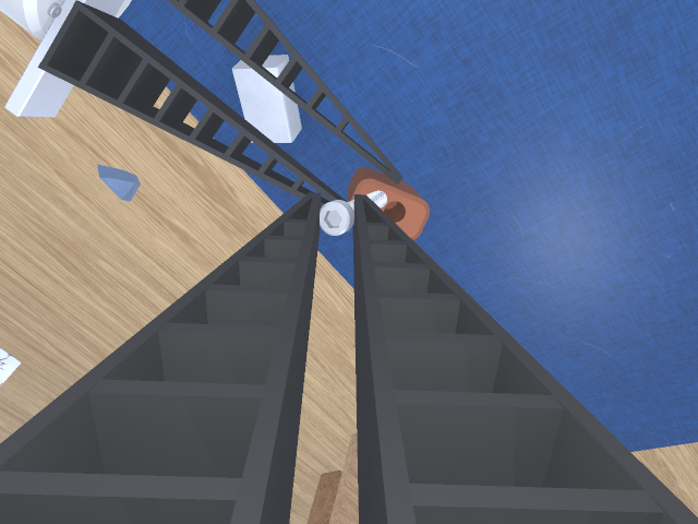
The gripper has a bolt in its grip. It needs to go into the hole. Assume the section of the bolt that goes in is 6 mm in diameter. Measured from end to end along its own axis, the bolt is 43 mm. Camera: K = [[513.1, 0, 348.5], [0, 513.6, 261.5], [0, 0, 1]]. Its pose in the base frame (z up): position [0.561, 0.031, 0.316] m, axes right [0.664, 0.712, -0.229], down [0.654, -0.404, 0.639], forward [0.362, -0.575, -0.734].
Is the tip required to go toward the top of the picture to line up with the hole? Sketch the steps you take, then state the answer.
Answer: Tip at x=379, y=198, hole at x=394, y=211
Gap along the axis ≈ 1.1 mm
Pushed straight in, it lands at x=379, y=198
Its miss has a component of 13.6 px toward the top of the picture
Scale that way ≈ 2.85 px/mm
Offset = 13.6 / 2.85 = 4.8 mm
Final answer: no
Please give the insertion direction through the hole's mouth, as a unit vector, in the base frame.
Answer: [0.16, -0.45, -0.88]
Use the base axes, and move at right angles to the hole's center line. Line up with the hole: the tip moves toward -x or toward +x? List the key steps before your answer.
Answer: Move to the right ≈ 5.5 mm, along [0.67, 0.71, -0.24]
Move toward the bottom of the picture ≈ 4.8 mm, along [0.73, -0.55, 0.41]
x: 5.5 × 0.67 + 4.8 × 0.73 = 7.2 mm
Final answer: +x
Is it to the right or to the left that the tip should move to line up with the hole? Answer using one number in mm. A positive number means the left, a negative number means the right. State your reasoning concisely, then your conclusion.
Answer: Tip at x=379, y=198, hole at x=394, y=211
Gap along the axis ≈ 1.1 mm
Pushed straight in, it lands at x=379, y=198
Its miss has a component of 15.8 px to the left
Scale that way ≈ 2.87 px/mm
Offset = 15.8 / 2.87 = 5.5 mm
Final answer: -5.5
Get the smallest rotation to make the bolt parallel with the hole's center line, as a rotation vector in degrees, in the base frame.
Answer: [-15, 12, -9]
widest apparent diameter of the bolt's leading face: 17 px
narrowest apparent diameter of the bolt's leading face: 16 px
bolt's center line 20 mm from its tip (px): x=360, y=207
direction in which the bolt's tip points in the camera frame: [0.35, -0.24, 0.91]
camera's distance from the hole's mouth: 18.1 cm
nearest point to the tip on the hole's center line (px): x=395, y=212
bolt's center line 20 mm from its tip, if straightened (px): x=384, y=209
